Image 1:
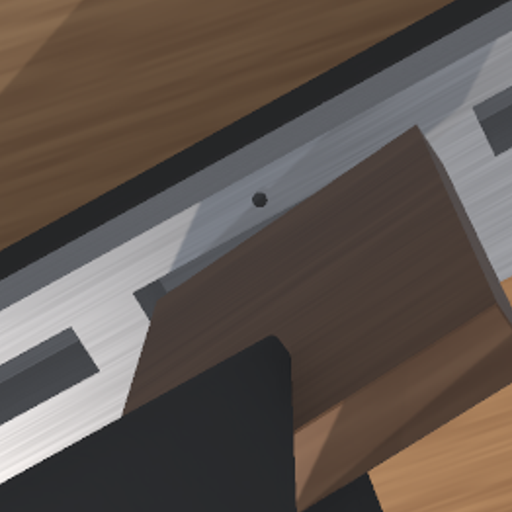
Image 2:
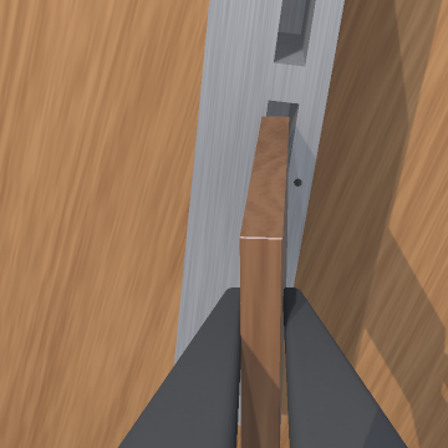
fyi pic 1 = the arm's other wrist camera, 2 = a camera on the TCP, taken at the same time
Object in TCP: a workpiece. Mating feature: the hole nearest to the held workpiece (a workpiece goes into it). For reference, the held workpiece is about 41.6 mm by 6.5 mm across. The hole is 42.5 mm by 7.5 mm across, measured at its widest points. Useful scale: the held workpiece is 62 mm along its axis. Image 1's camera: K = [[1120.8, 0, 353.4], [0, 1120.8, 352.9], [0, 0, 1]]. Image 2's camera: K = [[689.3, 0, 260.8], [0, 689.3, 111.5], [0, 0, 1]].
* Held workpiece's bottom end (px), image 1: [297, 233]
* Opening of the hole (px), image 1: [283, 241]
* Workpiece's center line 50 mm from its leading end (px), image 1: [299, 404]
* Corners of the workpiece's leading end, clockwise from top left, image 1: [156, 300], [416, 123], [443, 165], [186, 336]
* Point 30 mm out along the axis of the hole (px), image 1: [300, 299]
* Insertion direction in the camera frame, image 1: [-0.12, -0.31, 0.94]
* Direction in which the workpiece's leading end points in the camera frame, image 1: [-0.05, -0.41, 0.91]
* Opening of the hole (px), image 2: [272, 179]
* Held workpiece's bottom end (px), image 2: [274, 196]
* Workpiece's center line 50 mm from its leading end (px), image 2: [264, 311]
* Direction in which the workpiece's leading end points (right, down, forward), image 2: [0.05, -0.29, 0.96]
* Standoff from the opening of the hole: 4.4 mm
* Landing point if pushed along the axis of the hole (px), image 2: [274, 187]
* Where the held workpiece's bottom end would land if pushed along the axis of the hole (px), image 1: [295, 227]
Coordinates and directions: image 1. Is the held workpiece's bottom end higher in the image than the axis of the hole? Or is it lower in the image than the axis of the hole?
Higher
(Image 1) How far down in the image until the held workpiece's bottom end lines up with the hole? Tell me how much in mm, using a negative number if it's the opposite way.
+1.9
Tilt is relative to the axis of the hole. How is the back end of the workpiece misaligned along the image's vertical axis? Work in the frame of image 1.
Tilted down
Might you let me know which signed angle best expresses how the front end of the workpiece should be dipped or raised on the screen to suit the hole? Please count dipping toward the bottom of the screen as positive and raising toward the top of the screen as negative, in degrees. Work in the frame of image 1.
+6.0°
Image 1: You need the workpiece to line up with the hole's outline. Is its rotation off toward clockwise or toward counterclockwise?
It's off toward counterclockwise.
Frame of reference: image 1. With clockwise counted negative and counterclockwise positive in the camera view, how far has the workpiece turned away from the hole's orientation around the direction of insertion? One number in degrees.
+7.2°
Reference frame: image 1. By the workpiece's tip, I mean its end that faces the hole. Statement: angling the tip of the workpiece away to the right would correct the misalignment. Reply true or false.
false
